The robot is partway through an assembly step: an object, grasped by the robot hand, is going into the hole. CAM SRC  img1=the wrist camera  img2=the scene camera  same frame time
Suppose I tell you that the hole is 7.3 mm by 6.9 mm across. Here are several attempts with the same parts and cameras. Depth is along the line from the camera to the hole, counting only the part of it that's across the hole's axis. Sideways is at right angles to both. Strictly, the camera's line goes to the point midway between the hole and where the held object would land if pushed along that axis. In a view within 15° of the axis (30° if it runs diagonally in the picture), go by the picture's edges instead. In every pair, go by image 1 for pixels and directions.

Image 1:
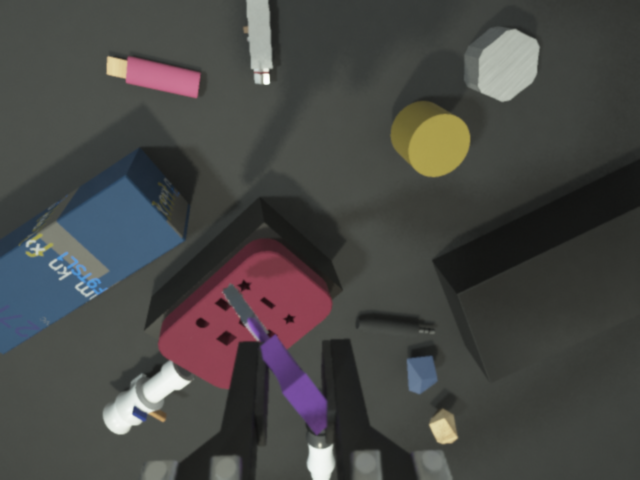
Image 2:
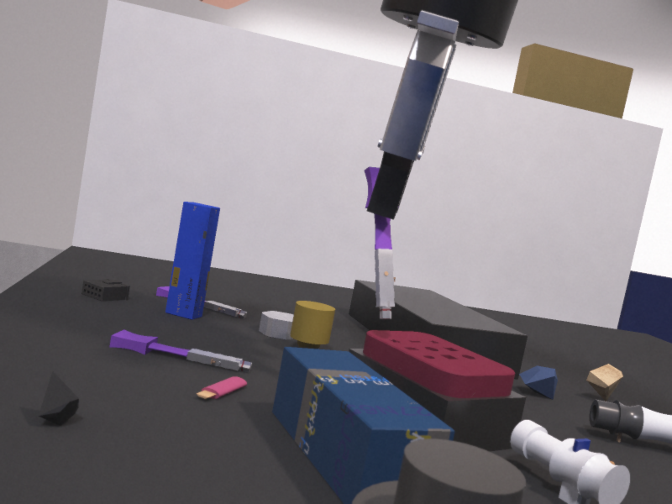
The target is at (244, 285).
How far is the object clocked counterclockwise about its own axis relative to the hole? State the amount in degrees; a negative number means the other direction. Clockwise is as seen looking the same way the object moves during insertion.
-15
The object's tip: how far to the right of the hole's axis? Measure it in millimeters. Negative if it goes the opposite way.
-7
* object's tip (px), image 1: (229, 290)
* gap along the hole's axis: 13 mm

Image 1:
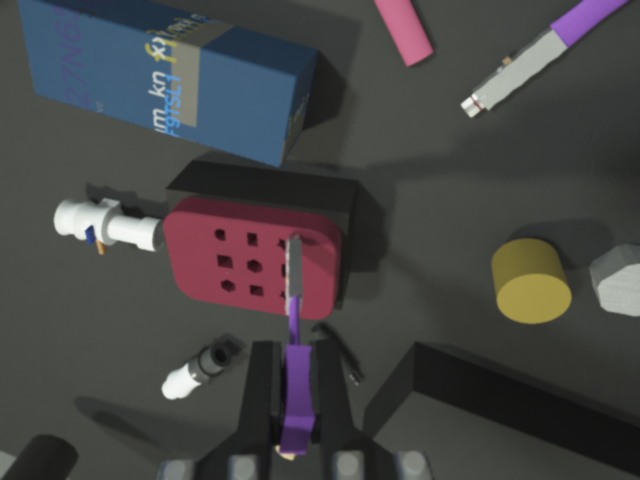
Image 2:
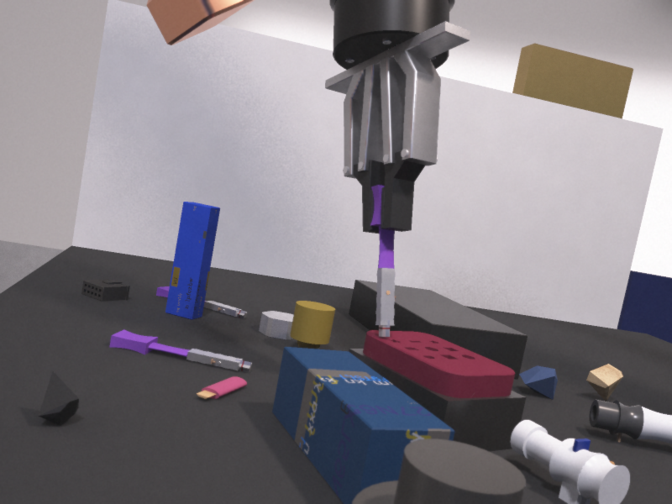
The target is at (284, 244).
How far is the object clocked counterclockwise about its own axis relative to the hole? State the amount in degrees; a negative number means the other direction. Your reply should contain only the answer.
-8
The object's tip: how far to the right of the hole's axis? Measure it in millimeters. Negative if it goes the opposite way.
+3
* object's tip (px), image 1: (293, 239)
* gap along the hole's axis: 1 mm

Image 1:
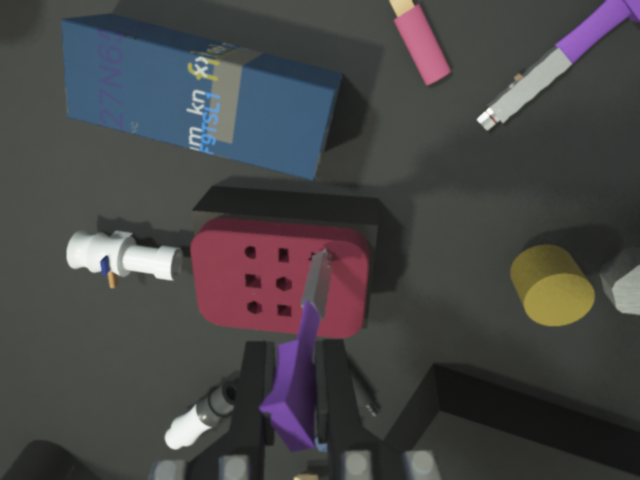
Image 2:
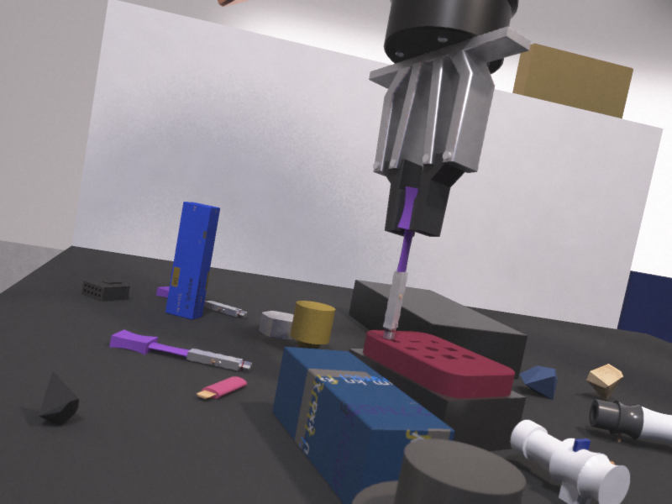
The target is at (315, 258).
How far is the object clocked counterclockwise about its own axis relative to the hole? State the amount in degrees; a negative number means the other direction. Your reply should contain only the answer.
+27
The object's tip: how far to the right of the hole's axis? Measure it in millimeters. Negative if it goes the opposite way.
+3
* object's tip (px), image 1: (324, 254)
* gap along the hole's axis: 1 mm

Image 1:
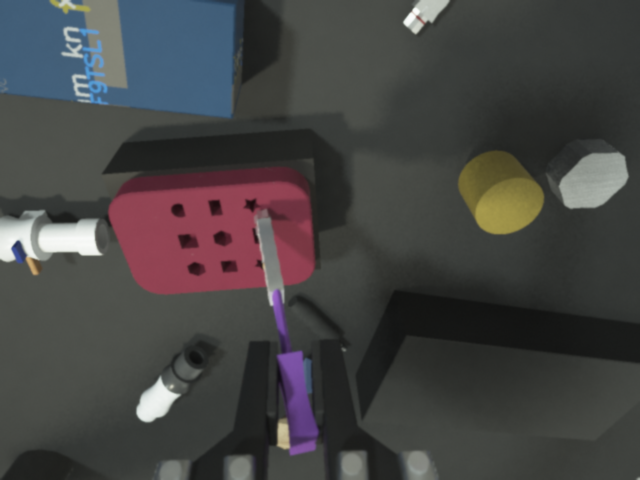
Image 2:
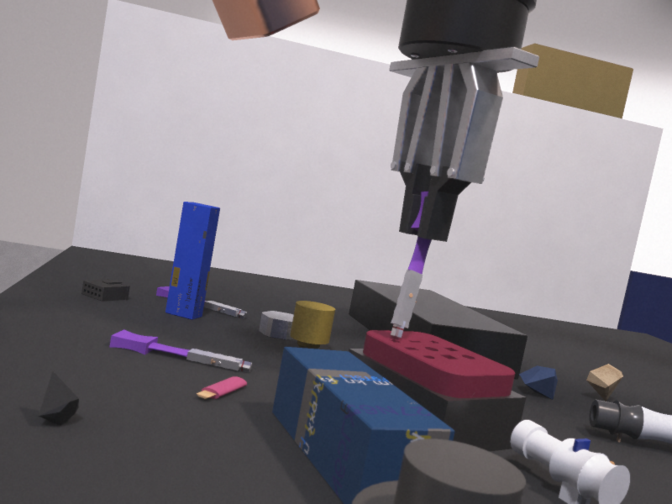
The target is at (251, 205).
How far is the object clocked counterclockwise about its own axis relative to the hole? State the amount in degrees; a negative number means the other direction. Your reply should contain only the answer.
-5
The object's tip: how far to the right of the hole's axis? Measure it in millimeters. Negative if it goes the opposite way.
+4
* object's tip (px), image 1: (261, 213)
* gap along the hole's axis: 2 mm
